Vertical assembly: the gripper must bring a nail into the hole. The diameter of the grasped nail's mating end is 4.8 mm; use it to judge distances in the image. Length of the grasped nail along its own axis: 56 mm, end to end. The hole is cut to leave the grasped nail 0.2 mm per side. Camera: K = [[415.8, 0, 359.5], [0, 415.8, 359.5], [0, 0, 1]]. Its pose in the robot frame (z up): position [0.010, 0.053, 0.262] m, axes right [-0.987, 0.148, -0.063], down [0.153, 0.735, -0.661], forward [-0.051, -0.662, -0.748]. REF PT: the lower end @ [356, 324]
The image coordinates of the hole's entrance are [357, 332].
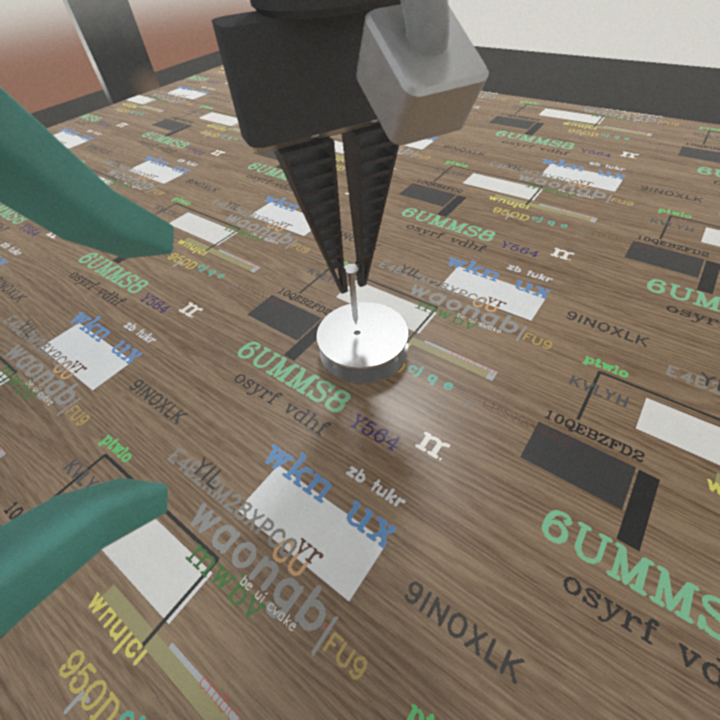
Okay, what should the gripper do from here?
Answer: It's lined up and straight, so push it straight in.
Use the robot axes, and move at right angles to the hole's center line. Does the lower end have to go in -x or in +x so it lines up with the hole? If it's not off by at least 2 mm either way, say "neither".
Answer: neither
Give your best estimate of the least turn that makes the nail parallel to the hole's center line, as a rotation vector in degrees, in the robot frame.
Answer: [0, 0, 0]
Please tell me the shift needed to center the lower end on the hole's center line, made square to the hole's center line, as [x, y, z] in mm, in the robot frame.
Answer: [-0.2, 0.1, 0.0]
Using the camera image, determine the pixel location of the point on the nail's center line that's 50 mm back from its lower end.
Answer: [351, 274]
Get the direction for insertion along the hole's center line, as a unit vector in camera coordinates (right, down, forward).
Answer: [0.06, 0.66, 0.75]
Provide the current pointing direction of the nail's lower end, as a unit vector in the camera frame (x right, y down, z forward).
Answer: [0.06, 0.66, 0.75]
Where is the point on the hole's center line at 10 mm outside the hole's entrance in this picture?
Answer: [356, 323]
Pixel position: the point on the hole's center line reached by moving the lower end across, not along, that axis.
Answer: [356, 325]
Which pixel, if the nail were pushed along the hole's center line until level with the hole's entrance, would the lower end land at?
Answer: [356, 332]
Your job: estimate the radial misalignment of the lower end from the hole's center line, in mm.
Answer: 0.2 mm
